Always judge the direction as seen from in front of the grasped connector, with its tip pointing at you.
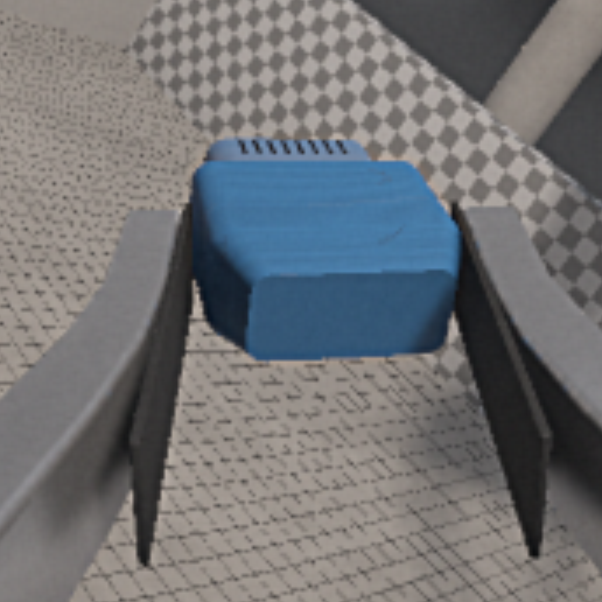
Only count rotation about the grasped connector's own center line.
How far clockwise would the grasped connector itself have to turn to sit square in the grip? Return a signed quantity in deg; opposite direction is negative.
5.8
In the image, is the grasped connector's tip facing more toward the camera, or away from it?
away
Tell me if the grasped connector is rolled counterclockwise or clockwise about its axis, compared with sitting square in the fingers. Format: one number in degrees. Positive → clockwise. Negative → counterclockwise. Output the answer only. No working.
-5.8
